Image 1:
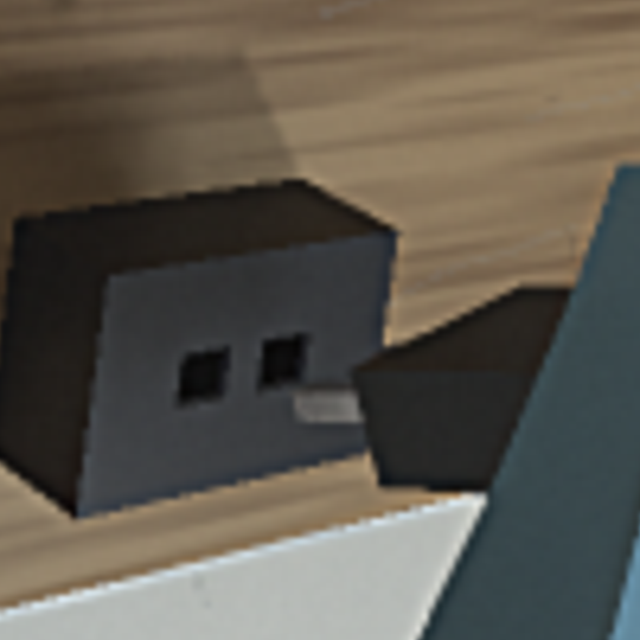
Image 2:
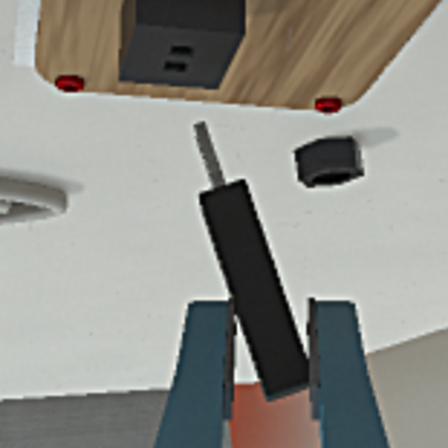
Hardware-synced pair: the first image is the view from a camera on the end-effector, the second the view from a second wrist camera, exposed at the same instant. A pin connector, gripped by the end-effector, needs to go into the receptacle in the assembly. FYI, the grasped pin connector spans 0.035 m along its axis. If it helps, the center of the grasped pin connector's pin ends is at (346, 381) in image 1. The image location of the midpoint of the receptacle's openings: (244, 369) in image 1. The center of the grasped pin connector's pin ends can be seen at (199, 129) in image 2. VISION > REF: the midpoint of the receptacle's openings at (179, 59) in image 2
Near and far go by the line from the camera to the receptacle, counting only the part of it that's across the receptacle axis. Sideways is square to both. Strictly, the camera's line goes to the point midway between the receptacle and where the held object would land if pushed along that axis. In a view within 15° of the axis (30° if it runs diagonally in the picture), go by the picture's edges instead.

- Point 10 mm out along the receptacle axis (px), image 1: (348, 436)

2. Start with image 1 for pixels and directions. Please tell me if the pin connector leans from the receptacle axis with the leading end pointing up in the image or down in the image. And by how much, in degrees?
Down, 16 degrees

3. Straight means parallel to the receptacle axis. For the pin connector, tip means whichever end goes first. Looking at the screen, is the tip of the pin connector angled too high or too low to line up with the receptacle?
Too low
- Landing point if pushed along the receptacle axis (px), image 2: (200, 60)
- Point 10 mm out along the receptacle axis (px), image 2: (178, 134)
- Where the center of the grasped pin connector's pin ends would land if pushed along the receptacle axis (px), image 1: (249, 322)
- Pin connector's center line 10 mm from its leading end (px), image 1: (461, 384)

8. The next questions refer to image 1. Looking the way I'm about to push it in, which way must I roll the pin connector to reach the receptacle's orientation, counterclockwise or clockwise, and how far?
Clockwise, 13°.

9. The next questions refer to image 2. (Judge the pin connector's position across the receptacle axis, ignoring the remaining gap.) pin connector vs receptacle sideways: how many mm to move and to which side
3 mm, left
